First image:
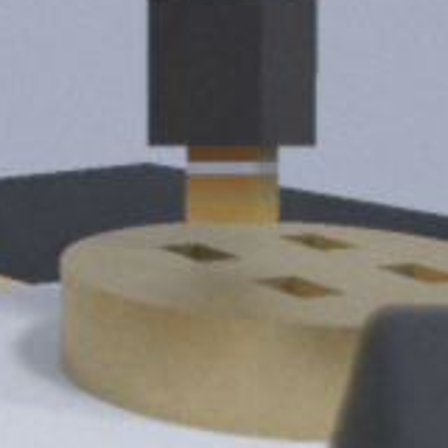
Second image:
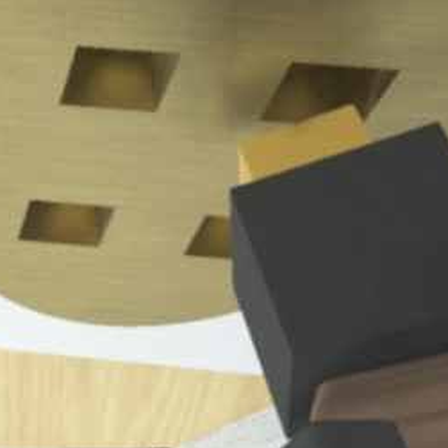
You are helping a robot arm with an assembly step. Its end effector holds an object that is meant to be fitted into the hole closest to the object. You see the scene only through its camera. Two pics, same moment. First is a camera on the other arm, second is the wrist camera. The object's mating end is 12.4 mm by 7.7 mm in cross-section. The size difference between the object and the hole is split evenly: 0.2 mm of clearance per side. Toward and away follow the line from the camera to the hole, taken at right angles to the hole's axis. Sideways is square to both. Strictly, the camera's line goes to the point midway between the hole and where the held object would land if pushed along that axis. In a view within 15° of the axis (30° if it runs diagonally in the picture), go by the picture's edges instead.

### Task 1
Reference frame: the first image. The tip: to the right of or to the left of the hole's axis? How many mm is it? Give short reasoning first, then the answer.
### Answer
Tip at (231, 222), hole at (199, 252)
Gap along the axis ≈ 5.2 mm
Pushed straight in, it lands at (230, 254)
Its miss has a component of 30.7 px to the right
Scale that way ≈ 6.26 px/mm
Offset = 30.7 / 6.26 = 4.9 mm
So: 4.9 mm right
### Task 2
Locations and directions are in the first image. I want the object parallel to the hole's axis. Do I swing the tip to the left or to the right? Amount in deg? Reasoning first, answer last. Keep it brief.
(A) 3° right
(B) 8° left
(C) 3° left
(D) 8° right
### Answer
Tip at (231, 222)
30 mm back along its center line: (233, 28)
If it were straight, that would be at (242, 28)
The difference has a component of 8.9 px to the left
At about 6.51 px/mm, that's 8.9 / 6.51 = 1.4 mm
Its rear end leans asin(1.4 / 30) = 3° that way, so its tip points to the right
So: C
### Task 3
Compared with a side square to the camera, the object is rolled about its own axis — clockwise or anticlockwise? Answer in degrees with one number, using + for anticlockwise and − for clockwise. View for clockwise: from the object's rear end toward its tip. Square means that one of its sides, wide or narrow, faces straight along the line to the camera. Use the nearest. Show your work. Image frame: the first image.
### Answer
Across its tip, its midline runs from (199, 221) to (265, 223)
Square to the camera, that would run from (194, 222) to (269, 222)
So it's rolled about 28° clockwise
So: -28
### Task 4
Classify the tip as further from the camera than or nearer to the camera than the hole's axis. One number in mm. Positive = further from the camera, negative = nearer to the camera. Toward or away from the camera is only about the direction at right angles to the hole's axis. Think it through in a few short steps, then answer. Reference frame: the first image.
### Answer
The first image: tip at (231, 222), hole at (199, 252)
The second image: tip at (292, 146), hole at (326, 96)
Let g be the gap along the axis, d the offset away from the first image's camera, and s the offset to the right in the first image
s ≈ 4.9 mm
In the first image it looks 5.0 mm out along the axis: 0.98 g + 0.2 d = 5.0
In the second image it looks 3.8 mm out along the axis: 0.64 g + 0.75 d + 0.18 s = 3.8
Solving: g = 5.2 mm, d = -0.6 mm
So: -0.6
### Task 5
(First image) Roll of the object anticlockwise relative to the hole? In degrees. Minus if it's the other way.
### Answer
27
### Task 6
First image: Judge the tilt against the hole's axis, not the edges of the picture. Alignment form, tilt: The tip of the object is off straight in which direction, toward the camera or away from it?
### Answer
The tip is off straight by 8° toward the camera.
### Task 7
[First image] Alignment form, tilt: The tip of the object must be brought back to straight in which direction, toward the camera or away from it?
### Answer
The tip must be brought back 8° away from the camera.
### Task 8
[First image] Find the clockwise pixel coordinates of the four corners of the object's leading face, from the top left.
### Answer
(188, 222), (210, 220), (275, 222), (254, 224)
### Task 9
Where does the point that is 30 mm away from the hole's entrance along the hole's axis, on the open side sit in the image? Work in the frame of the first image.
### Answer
(208, 61)
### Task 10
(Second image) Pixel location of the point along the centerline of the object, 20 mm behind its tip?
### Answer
(346, 266)
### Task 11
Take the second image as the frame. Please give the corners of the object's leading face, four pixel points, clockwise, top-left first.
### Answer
(240, 142), (349, 105), (343, 150), (240, 183)
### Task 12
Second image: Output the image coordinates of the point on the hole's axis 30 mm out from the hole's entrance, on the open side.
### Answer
(387, 269)
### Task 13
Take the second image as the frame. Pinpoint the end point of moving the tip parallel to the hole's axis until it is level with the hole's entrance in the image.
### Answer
(284, 120)
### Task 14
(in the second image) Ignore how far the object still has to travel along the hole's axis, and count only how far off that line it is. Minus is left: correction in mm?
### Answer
4.9 mm
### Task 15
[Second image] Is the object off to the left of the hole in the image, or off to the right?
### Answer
It's off to the left.
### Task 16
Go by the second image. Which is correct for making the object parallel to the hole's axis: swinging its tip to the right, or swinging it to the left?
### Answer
right
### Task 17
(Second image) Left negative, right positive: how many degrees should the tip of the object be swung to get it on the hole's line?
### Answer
5°
